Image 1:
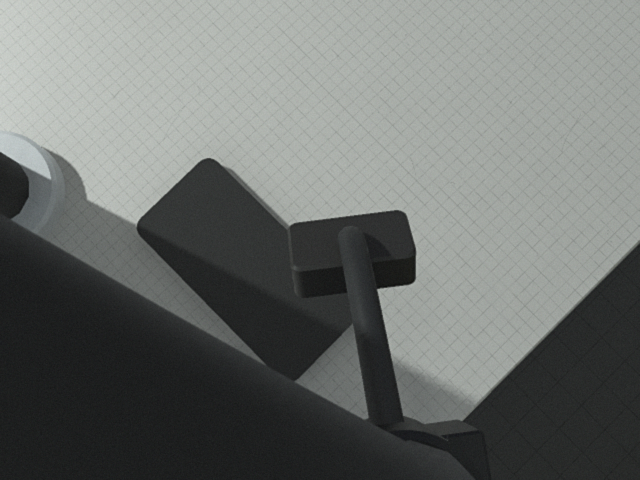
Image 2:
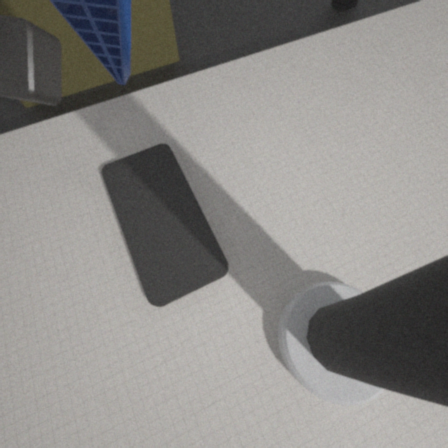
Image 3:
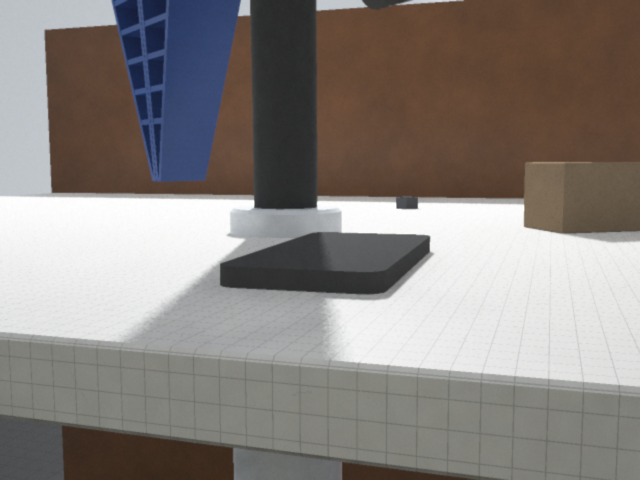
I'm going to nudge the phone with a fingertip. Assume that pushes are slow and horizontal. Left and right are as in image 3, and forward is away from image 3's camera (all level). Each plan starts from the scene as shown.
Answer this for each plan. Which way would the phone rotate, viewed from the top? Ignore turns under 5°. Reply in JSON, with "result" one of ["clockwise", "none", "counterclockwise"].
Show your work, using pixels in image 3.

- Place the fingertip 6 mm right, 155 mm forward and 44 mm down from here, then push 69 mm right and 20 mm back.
Center of mass: (341, 256)
Path: (243, 249) to (363, 253)
Looking along the push, its line passes 9 mm left of the center of mass.
Pushing on the left turns it clockwise.
Answer: {"result": "clockwise"}

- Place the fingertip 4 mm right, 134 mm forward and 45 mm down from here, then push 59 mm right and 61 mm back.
Center of mass: (341, 256)
Path: (236, 255) to (347, 272)
Looking along the push, its line passes 38 mm right of the center of mass.
Pushing on the right turns it counterclockwise.
Answer: {"result": "counterclockwise"}

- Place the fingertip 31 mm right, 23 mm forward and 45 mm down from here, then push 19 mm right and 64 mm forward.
Center of mass: (341, 256)
Path: (270, 292) to (318, 267)
The line of the push goes through the center of mass.
That leaves almost no lever to turn it.
Answer: {"result": "none"}

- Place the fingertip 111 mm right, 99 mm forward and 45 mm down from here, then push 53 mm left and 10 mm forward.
Center of mass: (341, 256)
Path: (438, 263) to (332, 260)
Looking along the push, its line passes 21 mm left of the center of mass.
Pushing on the left turns it clockwise.
Answer: {"result": "clockwise"}

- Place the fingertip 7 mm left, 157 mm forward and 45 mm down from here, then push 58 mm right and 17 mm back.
Center of mass: (341, 256)
Path: (221, 250) to (320, 254)
Looking along the push, its line passes 7 mm left of the center of mass.
Pushing on the left turns it clockwise.
Answer: {"result": "clockwise"}

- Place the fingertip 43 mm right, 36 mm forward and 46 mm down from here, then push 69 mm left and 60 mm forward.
Center of mass: (341, 256)
Path: (302, 287) to (168, 267)
Looking along the push, its line passes 83 mm left of the center of mass.
Pushing on the left turns it clockwise.
Answer: {"result": "clockwise"}

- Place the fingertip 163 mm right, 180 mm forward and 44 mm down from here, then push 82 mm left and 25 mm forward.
Center of mass: (341, 256)
Path: (503, 244) to (367, 240)
Looking along the push, its line passes 77 mm right of the center of mass.
Pushing on the right turns it counterclockwise.
Answer: {"result": "counterclockwise"}

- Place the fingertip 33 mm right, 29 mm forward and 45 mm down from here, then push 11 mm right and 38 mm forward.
Center of mass: (341, 256)
Path: (277, 288) to (306, 273)
The line of the push goes through the center of mass.
That leaves almost no lever to turn it.
Answer: {"result": "none"}
